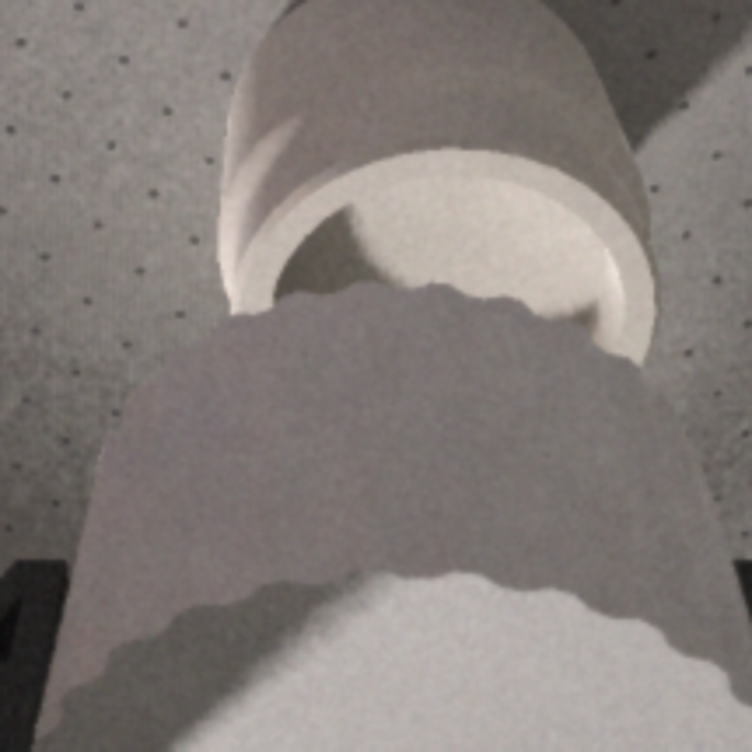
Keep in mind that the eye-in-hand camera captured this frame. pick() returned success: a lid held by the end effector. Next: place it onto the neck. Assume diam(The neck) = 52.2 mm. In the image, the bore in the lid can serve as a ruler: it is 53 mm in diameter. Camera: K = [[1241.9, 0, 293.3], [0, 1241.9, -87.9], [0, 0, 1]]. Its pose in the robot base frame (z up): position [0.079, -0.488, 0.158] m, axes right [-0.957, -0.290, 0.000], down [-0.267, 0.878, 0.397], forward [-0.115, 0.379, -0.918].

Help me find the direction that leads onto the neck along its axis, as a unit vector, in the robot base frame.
[0.00, 0.00, -1.00]
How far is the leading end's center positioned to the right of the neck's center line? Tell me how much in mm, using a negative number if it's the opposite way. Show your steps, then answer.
Leading end at (396, 522), neck at (446, 323)
Gap along the axis ≈ 31.8 mm
Pushed straight on, it lands at (376, 296)
Its miss has a component of 65.9 px to the left
Scale that way ≈ 8.35 px/mm
Offset = 65.9 / 8.35 = 7.9 mm
Final answer: -7.9
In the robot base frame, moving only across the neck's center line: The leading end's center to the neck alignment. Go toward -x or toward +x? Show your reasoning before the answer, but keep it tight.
Move to the right ≈ 7.9 mm, along [-0.91, -0.42, 0.00]
Move further from the camera ≈ 5.2 mm, along [-0.42, 0.91, 0.00]
x: 7.9 × -0.91 + 5.2 × -0.42 = -9.4 mm
Final answer: -x
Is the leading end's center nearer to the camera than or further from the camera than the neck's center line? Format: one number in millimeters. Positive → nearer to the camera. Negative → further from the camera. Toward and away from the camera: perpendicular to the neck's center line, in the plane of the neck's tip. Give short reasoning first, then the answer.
Leading end at (396, 522), neck at (446, 323)
Gap along the axis ≈ 31.8 mm
Pushed straight on, it lands at (376, 296)
Its miss has a component of 34.5 px nearer to the camera
Scale that way ≈ 6.59 px/mm
Offset = 34.5 / 6.59 = 5.2 mm
Final answer: +5.2
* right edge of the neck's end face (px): (654, 301)
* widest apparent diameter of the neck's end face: 416 px
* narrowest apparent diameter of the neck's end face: 325 px
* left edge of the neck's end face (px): (241, 345)
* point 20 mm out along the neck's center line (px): (467, 456)
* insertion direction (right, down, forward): [0.00, -0.40, 0.92]
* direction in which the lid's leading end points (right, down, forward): [0.05, -0.40, 0.91]
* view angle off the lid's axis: 50 deg
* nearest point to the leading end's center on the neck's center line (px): (483, 553)
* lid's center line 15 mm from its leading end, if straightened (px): (410, 672)
